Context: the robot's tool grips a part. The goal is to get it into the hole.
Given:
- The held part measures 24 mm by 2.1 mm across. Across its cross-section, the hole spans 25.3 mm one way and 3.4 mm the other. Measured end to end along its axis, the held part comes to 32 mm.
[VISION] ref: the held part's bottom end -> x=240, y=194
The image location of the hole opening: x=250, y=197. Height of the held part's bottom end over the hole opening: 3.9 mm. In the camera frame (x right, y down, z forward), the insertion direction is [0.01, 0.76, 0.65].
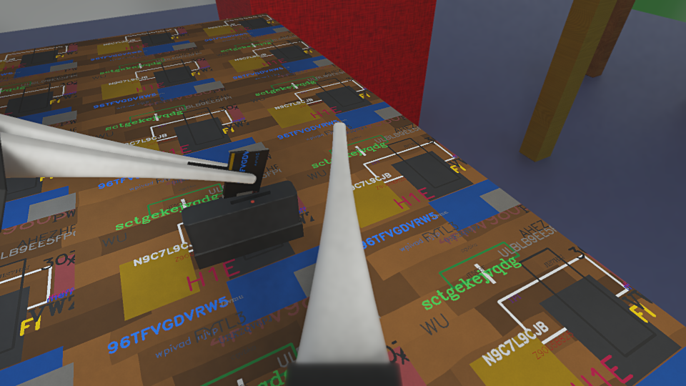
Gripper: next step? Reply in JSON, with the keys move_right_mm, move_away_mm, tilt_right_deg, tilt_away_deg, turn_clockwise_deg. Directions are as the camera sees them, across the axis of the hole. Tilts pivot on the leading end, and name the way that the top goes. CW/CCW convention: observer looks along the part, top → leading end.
{"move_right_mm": 5.4, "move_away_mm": -0.1, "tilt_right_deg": -19, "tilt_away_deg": 1, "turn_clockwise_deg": 15}
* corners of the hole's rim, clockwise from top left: x=229, y=201, x=269, y=190, x=271, y=193, x=231, y=204
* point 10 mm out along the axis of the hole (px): x=248, y=185
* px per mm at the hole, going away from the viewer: 1.0
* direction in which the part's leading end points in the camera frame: [-0.31, 0.78, 0.55]
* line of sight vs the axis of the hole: 50°
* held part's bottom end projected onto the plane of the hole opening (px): x=242, y=199
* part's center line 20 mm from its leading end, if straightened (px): x=234, y=168
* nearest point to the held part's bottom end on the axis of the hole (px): x=249, y=192
